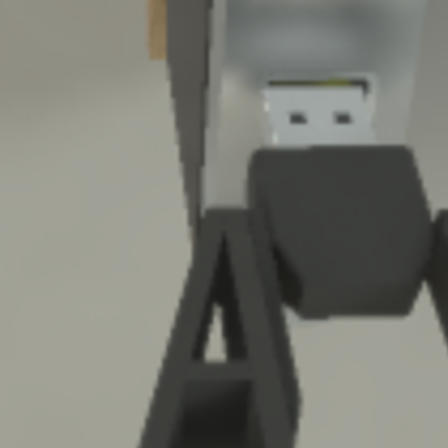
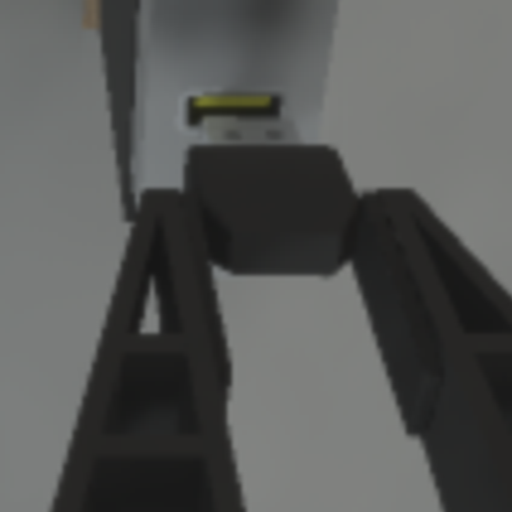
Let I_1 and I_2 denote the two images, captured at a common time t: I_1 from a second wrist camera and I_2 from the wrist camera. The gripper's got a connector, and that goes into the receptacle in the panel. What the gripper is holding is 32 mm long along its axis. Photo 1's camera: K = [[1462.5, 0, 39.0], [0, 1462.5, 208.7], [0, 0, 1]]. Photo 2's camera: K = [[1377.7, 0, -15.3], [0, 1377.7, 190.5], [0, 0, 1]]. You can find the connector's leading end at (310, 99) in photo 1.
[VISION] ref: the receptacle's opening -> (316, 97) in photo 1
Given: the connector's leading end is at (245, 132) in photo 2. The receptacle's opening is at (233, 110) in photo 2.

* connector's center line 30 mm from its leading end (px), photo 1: (354, 289)
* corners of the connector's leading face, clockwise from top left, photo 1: (262, 86), (362, 84), (356, 112), (258, 114)
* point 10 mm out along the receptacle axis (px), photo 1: (329, 143)
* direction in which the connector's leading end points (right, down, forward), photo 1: [-0.03, -0.72, 0.69]
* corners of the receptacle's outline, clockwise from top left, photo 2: (187, 95), (282, 93), (278, 125), (184, 127)
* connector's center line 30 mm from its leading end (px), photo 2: (282, 246)
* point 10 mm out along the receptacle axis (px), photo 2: (244, 154)
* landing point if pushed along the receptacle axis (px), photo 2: (242, 119)
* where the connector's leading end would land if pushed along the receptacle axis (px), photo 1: (306, 87)
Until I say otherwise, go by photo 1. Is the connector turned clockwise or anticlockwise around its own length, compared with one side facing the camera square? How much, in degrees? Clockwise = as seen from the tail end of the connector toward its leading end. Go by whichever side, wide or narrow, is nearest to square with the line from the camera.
clockwise, 17.4°
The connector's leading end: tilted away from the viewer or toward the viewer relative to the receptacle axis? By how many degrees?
toward, 9.5°
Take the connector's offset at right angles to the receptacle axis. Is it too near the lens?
Yes
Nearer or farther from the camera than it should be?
nearer
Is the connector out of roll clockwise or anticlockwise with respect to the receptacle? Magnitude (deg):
clockwise, 1.4°
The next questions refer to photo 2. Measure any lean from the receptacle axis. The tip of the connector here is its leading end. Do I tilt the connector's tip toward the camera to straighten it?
Yes.
